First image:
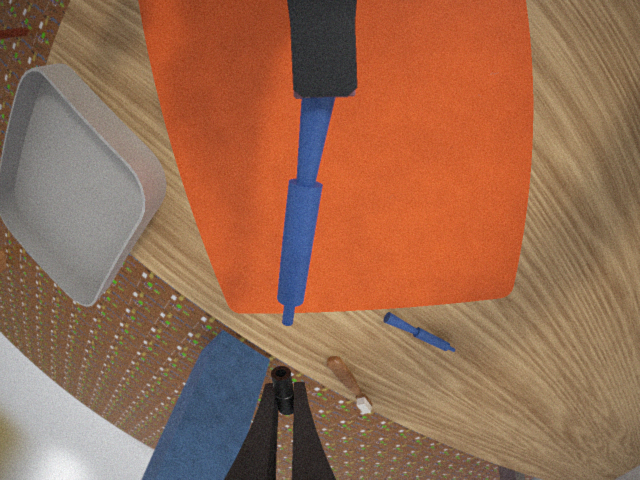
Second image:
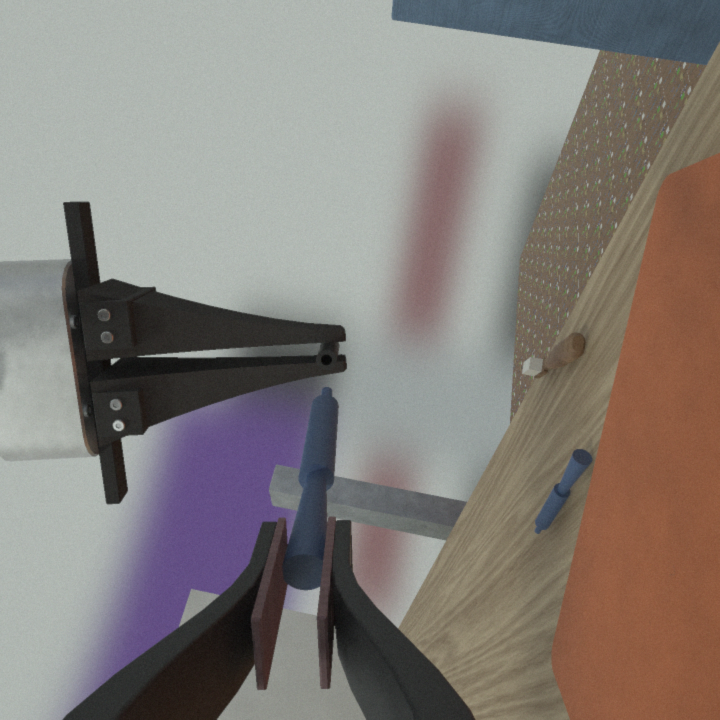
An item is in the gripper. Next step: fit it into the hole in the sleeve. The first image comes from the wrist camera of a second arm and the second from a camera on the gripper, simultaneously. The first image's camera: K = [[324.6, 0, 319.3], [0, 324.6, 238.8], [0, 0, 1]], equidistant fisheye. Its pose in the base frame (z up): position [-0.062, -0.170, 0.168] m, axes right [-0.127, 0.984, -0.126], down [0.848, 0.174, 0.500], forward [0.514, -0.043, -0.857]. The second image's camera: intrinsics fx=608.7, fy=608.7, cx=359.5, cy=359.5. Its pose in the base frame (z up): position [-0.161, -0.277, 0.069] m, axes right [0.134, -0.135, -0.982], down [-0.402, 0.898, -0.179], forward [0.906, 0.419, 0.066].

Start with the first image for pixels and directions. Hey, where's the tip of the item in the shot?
(287, 322)
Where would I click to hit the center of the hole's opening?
(280, 373)
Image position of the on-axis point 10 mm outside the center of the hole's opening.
(277, 354)
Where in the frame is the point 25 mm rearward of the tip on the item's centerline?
(295, 258)
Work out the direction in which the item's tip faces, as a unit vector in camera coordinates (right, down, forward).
[-0.15, 0.90, 0.40]
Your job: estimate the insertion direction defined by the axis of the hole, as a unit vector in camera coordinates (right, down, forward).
[0.04, 0.91, 0.41]
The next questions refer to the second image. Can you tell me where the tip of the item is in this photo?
(327, 391)
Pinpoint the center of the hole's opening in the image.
(326, 359)
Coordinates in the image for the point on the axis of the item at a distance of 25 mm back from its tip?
(322, 431)
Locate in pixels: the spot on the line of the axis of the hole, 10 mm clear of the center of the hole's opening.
(324, 366)
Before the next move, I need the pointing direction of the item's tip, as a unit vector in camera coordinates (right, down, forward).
[0.01, -0.43, 0.90]
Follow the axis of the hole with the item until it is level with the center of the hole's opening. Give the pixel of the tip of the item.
(330, 372)
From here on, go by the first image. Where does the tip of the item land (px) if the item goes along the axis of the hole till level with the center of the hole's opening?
(293, 369)
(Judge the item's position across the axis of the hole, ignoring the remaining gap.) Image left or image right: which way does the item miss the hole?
Image right
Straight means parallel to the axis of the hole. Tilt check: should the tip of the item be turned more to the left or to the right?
right
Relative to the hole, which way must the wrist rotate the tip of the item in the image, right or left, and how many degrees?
Right, 11 degrees
